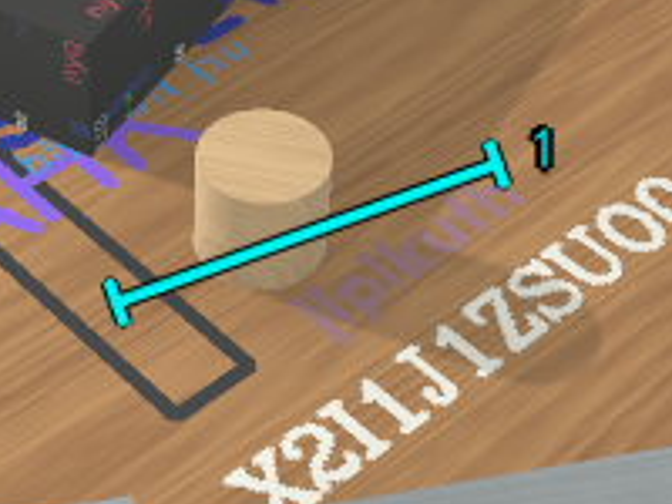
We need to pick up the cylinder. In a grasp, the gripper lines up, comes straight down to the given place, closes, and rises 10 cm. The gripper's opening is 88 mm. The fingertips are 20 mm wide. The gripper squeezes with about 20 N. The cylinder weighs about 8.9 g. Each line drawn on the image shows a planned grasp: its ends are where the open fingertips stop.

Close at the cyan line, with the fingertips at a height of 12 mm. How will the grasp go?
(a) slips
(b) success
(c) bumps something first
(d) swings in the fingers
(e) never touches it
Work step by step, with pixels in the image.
Open fingertips: [116, 302] and [496, 164]
Way in: clear.
The fingers overlap it by 13 mm from their tips.
Width at the pads: 26 mm
Once gripped, the pads press on it about 5° from head-on.
Weight: about 8.9 g
Center of mass: [261, 199], 9 mm horizontally from the middle of where it's gripped
The pads can hold that.
Answer: b
